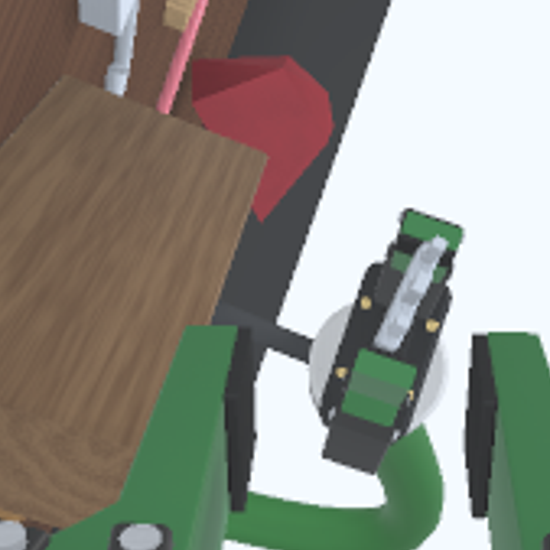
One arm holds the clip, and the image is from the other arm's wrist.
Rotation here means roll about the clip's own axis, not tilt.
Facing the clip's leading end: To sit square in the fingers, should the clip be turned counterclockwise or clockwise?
counterclockwise
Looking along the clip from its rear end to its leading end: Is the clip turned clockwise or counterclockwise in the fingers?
counterclockwise
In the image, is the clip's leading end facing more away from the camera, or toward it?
toward
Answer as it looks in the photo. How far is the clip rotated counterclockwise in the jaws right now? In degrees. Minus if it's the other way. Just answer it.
-6
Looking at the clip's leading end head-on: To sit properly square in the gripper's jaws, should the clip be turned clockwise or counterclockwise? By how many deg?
counterclockwise, 6°
